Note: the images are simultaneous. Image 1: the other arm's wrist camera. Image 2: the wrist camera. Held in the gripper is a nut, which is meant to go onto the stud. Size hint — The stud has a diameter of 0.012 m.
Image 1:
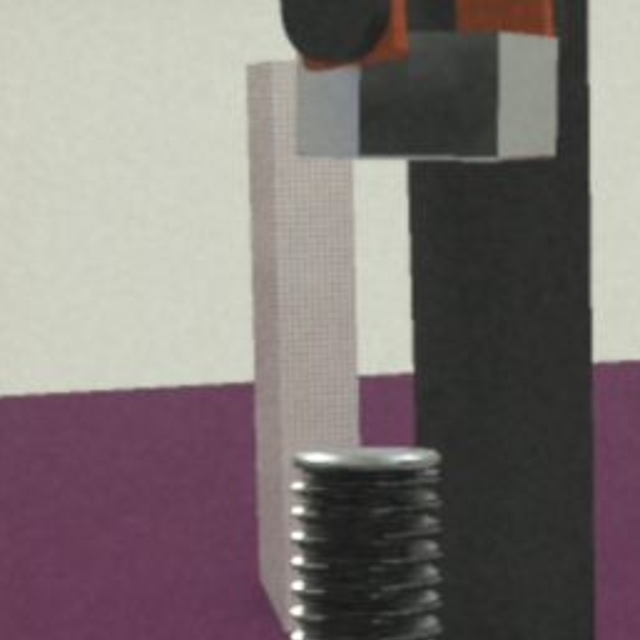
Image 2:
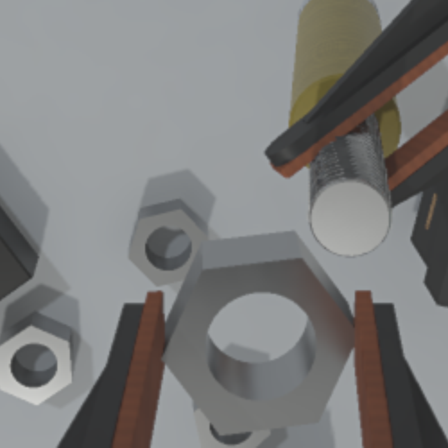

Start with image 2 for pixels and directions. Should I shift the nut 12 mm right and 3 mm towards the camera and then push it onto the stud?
No. Tilt the nut's tail end 6 degrees left and 5 degrees away from the camera, pivoting on its leading end. Then make that move, and push it straight on.
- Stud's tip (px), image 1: (365,451)
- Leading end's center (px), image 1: (425,157)
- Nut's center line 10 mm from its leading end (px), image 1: (426,38)
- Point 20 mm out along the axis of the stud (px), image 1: (366,195)
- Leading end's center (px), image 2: (256,312)
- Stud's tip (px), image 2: (350,219)
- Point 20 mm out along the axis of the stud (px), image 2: (353,280)
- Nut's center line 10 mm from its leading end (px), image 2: (260,346)
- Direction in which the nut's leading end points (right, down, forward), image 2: [-0.07, -0.09, 0.99]
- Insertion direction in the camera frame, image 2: [0.03, -0.17, 0.98]
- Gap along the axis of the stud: 24 mm
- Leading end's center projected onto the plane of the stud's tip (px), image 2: (265,233)
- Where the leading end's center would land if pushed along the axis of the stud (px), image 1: (425,443)
